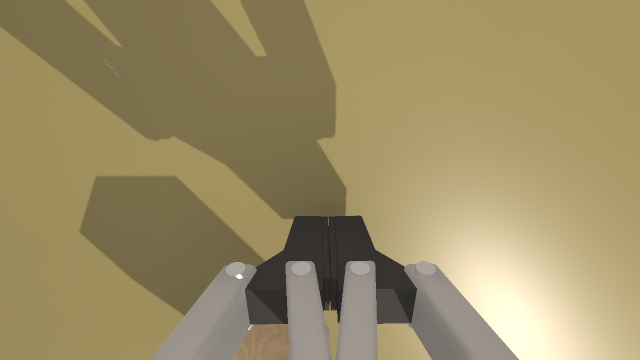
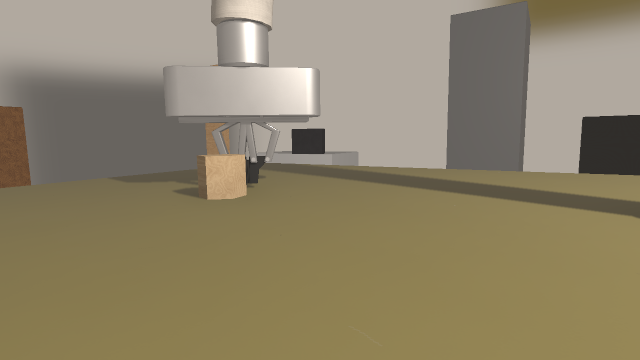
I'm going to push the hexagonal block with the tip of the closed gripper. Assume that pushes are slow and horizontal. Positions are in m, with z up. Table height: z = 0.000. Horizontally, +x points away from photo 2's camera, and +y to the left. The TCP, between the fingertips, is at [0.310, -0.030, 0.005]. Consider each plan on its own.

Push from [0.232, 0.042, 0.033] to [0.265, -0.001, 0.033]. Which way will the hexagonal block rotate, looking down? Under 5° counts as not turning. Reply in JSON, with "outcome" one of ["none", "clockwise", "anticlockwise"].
{"outcome": "clockwise"}

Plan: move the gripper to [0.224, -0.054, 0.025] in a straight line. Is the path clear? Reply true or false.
false

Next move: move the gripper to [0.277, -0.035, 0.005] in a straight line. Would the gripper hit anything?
Yes.

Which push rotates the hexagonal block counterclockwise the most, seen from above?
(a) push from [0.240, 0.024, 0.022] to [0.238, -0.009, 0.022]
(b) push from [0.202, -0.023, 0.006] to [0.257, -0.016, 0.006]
(a)
